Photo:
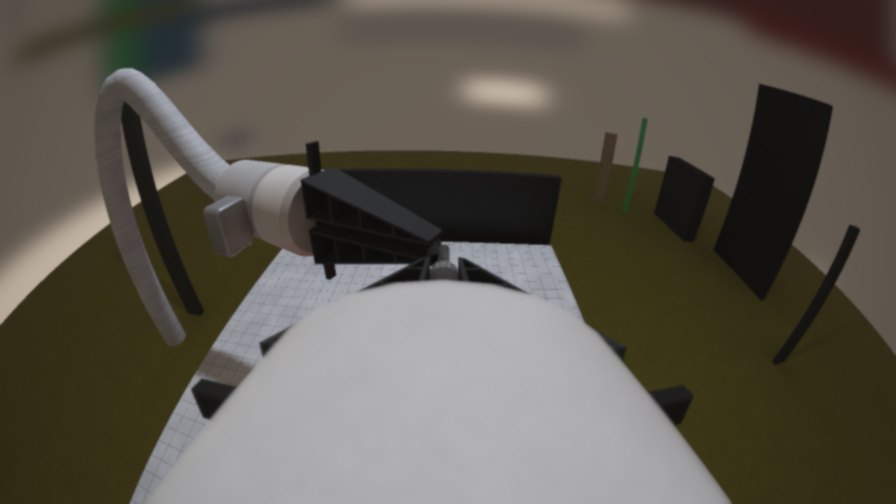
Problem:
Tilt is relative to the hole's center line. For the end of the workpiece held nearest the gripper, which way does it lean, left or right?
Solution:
left
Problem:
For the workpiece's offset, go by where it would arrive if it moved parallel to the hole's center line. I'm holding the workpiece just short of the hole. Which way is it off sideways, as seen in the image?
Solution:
Right.
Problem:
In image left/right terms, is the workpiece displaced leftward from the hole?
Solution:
No
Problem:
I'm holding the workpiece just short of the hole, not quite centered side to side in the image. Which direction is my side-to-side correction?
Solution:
Leftward.
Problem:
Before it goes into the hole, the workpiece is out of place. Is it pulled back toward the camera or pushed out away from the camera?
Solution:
Pulled back
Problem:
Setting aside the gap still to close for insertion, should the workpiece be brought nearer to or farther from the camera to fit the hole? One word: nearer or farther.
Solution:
farther
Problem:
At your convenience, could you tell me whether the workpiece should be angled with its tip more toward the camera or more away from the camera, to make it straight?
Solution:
Toward
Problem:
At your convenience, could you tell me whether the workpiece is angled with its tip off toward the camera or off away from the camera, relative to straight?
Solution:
Away
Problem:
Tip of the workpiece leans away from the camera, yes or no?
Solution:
Yes
